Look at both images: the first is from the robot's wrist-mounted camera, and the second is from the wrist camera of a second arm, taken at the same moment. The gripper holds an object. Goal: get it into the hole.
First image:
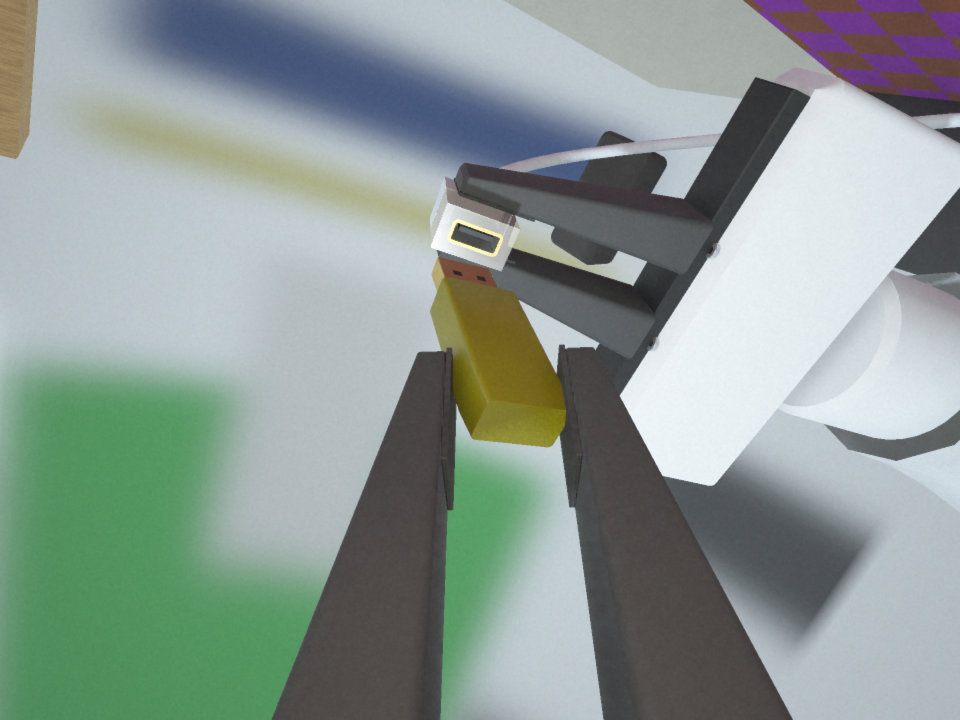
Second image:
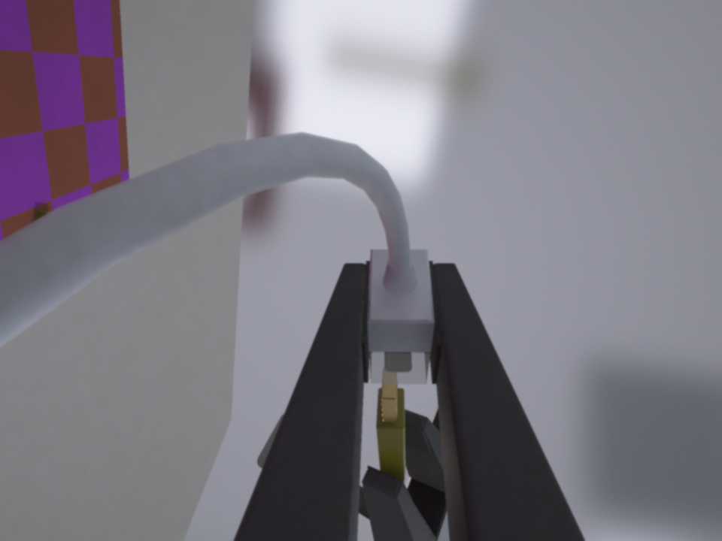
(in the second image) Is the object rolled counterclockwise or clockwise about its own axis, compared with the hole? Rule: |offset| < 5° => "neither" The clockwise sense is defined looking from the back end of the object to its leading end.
neither
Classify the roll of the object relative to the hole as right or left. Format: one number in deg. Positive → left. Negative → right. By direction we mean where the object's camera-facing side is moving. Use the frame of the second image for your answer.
1
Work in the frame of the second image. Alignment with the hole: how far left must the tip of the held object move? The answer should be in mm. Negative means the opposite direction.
-2.1
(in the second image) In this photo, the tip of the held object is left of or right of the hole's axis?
Left
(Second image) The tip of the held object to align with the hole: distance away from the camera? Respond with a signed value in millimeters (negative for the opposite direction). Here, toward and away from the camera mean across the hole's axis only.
-6.5
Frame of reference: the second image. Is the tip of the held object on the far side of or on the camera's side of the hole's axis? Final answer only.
Far side
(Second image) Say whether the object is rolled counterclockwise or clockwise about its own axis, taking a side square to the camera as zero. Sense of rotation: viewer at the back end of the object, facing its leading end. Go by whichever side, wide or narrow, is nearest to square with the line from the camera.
Counterclockwise
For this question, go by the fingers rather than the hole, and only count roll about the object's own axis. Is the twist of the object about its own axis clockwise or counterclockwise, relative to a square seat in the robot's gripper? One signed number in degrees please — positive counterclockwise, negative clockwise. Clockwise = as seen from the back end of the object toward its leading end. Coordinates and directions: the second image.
-23
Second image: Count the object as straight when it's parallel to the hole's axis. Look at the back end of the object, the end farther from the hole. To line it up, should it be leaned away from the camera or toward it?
Away
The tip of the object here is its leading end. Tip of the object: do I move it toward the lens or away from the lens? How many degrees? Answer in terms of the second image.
Toward the lens, 10°
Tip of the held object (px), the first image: [460, 271]
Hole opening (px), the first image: [475, 238]
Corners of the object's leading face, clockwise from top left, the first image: [437, 256], [489, 268], [481, 285], [430, 274]
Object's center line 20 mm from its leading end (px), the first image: [481, 324]
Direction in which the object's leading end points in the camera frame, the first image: [-0.23, -0.61, 0.76]
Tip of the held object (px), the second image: [389, 382]
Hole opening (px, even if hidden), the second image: [397, 346]
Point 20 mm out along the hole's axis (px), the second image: [396, 386]
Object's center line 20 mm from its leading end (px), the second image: [391, 421]
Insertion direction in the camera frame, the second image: [-0.04, -0.68, -0.73]
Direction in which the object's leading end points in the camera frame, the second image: [-0.07, -0.80, -0.59]
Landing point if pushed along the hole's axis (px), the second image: [389, 324]
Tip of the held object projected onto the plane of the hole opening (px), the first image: [454, 223]
